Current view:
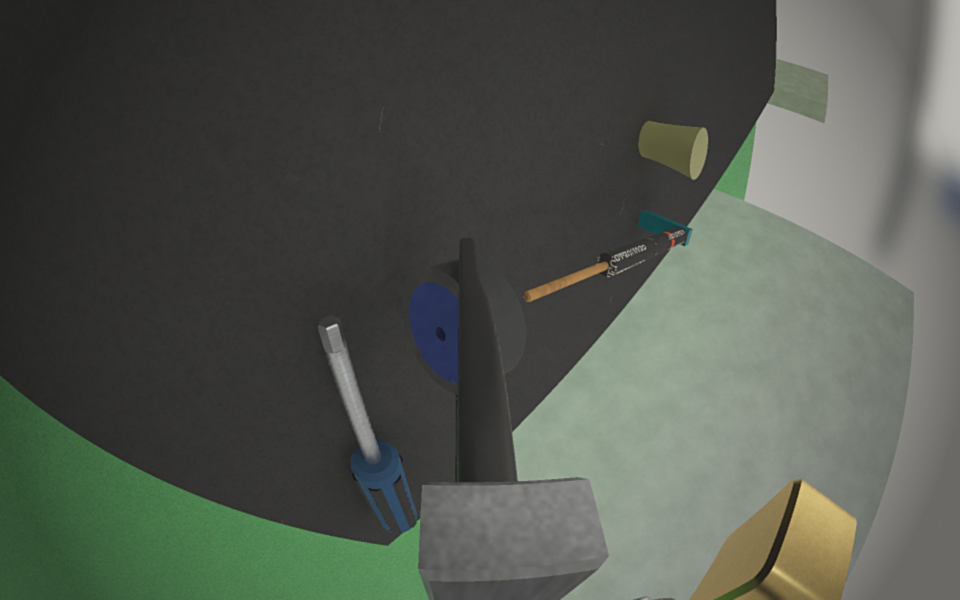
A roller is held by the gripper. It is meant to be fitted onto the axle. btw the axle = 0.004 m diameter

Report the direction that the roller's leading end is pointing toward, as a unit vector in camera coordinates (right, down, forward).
[0.70, -0.29, 0.66]

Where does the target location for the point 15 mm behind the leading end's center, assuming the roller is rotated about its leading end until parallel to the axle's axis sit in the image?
[442, 332]

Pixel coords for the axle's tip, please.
[525, 297]

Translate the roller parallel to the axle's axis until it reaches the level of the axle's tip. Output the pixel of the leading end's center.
[522, 300]

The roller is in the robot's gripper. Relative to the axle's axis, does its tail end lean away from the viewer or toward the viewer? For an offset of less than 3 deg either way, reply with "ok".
Toward

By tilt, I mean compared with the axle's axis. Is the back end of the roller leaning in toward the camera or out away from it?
toward

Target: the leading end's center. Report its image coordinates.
[478, 317]

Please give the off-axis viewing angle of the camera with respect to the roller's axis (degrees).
50 deg

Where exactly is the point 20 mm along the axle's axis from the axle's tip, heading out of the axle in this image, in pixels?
[484, 313]

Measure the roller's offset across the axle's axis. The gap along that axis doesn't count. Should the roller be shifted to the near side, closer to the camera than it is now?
Yes

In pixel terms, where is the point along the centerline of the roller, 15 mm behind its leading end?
[444, 332]
